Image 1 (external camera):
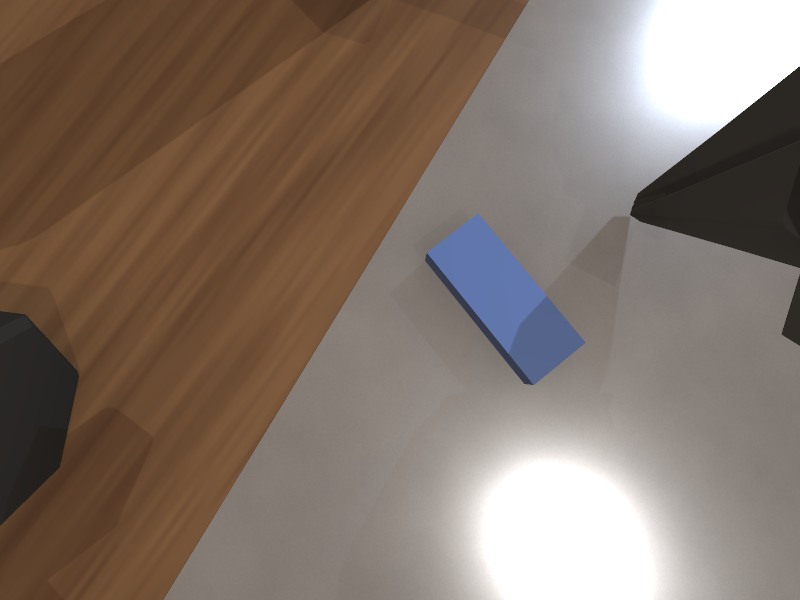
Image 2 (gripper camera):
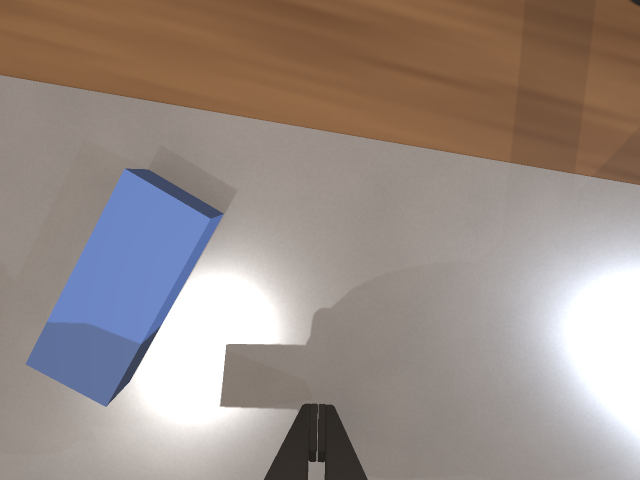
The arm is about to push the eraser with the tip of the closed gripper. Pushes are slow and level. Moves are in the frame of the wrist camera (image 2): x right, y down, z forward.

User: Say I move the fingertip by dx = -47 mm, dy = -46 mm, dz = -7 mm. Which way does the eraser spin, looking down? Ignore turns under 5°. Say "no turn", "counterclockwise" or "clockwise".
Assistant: counterclockwise
